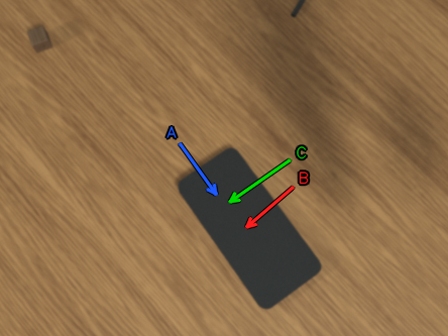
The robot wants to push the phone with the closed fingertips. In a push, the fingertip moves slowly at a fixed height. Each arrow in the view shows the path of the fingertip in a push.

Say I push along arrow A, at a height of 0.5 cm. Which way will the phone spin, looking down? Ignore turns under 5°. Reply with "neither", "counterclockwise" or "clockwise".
neither
